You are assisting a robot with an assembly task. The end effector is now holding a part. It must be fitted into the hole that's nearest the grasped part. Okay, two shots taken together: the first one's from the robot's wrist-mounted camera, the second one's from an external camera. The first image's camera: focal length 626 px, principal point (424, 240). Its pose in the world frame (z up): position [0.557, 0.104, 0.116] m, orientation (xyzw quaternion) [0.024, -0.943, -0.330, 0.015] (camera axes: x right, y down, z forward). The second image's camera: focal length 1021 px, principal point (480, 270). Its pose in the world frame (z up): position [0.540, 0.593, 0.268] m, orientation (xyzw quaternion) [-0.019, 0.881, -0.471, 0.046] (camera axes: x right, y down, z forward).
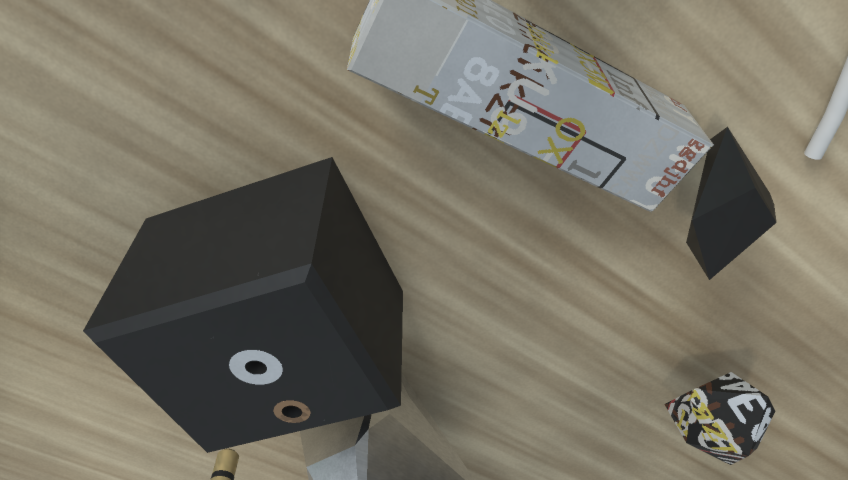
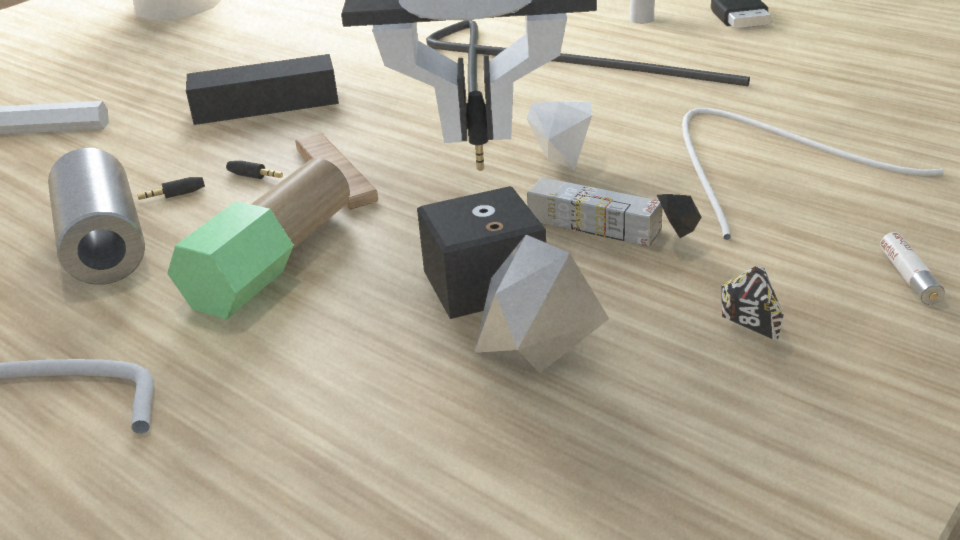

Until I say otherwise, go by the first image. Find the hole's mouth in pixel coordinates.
(256, 367)
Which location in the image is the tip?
(229, 452)
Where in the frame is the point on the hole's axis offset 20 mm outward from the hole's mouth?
(232, 461)
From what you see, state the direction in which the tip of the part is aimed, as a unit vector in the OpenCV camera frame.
[-0.01, -0.62, 0.78]
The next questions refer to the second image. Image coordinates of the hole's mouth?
(483, 210)
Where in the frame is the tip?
(480, 169)
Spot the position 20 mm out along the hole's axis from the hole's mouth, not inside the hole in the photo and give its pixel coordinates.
(480, 171)
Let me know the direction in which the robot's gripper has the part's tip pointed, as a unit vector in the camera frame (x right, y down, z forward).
[0.06, 0.83, 0.55]
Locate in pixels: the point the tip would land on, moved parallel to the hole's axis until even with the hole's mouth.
(483, 208)
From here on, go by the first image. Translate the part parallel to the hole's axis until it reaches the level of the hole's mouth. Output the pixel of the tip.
(253, 359)
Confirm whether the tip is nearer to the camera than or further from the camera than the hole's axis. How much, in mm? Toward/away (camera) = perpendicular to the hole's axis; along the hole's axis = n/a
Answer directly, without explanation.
nearer, 2.1 mm
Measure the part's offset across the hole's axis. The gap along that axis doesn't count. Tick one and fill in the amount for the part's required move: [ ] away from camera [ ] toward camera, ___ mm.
Away from camera, 2.1 mm
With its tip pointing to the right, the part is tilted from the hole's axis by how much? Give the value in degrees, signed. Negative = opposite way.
0
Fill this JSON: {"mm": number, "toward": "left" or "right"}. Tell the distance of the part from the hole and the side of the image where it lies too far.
{"mm": 0.9, "toward": "left"}
